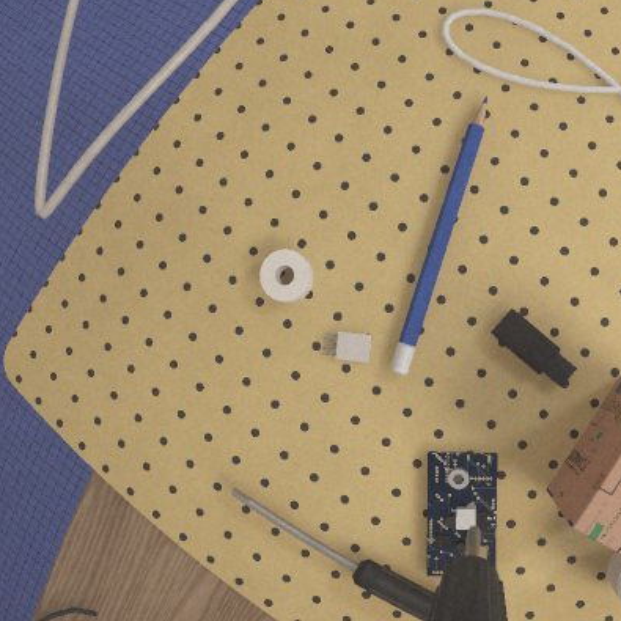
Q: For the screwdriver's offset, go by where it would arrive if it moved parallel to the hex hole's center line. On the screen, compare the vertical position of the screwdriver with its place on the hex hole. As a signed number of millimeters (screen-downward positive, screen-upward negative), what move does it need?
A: -5.9 mm
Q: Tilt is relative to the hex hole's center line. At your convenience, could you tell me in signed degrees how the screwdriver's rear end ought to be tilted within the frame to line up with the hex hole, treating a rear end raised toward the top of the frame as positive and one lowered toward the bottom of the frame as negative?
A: -5°
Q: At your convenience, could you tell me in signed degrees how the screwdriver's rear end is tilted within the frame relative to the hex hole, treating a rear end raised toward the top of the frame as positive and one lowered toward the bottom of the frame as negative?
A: +5°
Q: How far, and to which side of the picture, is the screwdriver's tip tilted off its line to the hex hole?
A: 2° to the right
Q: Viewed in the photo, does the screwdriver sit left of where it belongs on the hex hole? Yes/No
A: No
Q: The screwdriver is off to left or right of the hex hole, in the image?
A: Right
